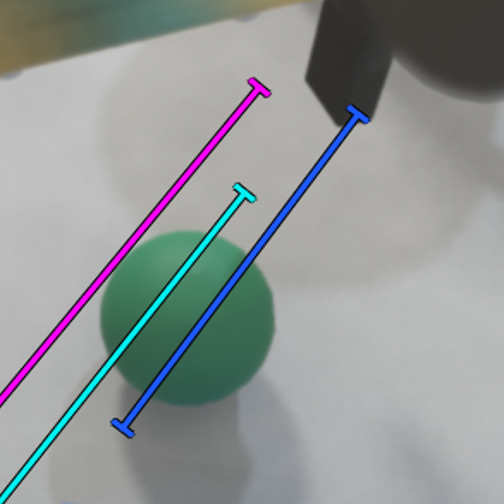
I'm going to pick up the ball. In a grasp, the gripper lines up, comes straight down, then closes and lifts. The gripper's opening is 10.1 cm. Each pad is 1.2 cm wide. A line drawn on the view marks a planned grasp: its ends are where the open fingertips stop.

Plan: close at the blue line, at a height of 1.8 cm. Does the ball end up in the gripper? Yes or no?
Yes
